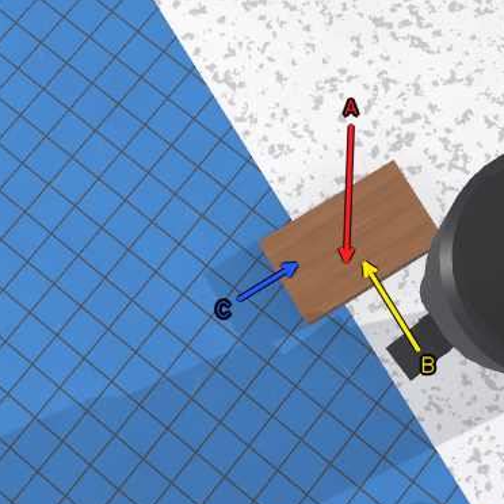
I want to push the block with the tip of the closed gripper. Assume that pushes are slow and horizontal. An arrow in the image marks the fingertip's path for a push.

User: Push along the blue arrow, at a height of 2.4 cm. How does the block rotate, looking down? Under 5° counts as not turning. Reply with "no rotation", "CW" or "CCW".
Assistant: no rotation
